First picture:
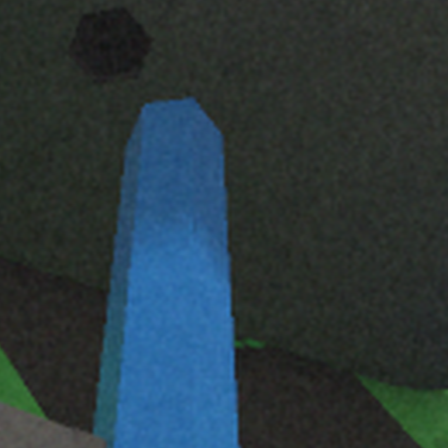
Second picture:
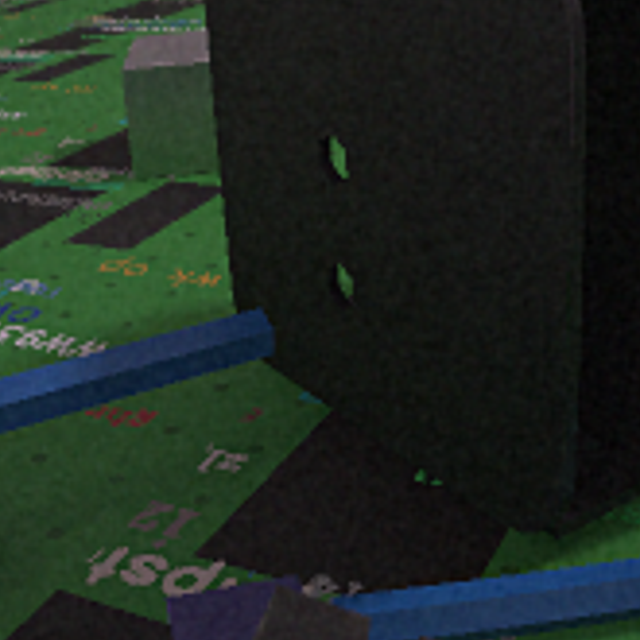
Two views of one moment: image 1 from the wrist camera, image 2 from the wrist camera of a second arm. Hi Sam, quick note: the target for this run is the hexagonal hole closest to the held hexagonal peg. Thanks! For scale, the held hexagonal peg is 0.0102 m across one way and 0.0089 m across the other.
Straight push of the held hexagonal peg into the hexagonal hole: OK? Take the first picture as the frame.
No. Tilt the held hexagonal peg's back end 2.5° away from the camera, pivoting on its tip. Roll it 2.8° counterclockwise, as seen from its back end. Shift the held hexagonal peg 8.0 mm left and 2.1 mm towards the camera. Then push it straight in.
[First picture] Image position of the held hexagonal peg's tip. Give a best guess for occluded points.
[174, 140]
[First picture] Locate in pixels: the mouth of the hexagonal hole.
[110, 46]
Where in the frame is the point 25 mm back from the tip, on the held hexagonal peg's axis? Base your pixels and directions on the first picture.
[171, 231]
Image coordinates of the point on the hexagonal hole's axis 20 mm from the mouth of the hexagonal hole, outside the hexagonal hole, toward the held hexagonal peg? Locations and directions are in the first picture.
[102, 105]
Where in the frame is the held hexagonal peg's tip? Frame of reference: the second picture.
[261, 332]
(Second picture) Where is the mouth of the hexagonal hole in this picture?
[340, 287]
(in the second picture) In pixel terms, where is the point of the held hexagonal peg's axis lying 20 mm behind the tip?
[163, 360]
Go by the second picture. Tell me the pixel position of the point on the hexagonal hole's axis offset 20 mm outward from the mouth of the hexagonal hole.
[254, 314]
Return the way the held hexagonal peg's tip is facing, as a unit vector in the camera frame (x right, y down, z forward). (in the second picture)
[0.82, -0.24, 0.52]
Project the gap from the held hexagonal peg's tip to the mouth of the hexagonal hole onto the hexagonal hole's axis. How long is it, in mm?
23.2 mm
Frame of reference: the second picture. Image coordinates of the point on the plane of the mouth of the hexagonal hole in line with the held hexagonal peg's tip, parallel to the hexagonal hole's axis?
[364, 299]
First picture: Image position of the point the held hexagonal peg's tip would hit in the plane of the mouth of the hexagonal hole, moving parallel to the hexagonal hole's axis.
[175, 67]
